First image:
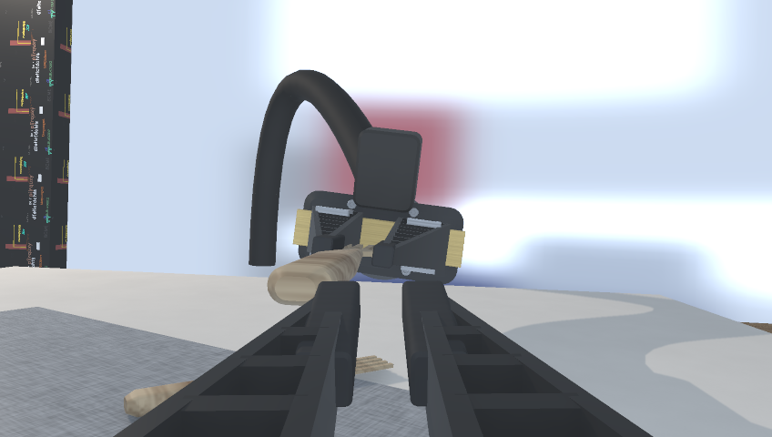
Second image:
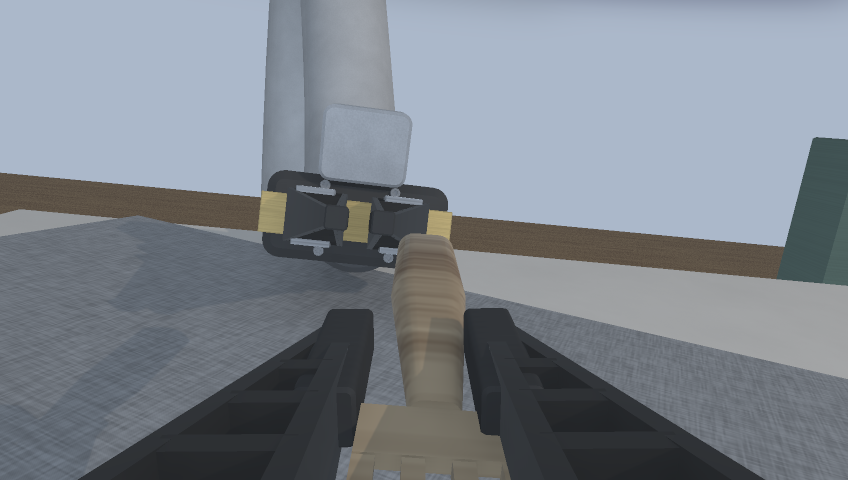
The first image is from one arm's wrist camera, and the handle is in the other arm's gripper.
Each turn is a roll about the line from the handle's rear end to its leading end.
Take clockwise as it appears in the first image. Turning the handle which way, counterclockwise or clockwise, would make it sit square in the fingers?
clockwise

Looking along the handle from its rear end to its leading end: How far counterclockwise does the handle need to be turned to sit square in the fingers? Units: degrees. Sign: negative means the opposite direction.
5

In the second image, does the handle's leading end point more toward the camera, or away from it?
away

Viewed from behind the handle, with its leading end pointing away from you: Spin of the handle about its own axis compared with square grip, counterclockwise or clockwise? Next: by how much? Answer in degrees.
5° clockwise

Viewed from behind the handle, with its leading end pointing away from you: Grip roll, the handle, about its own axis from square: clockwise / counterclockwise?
clockwise
